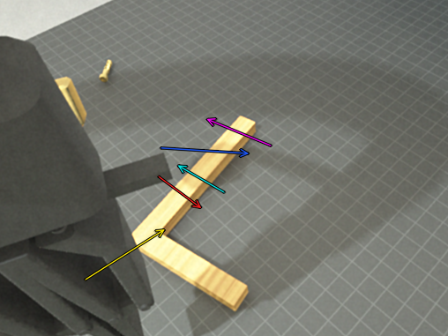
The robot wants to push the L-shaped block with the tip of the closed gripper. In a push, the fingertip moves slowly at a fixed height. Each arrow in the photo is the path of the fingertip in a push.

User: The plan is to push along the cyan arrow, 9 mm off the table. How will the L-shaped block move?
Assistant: It slides, and turns counterclockwise by about 25° (seen from above).
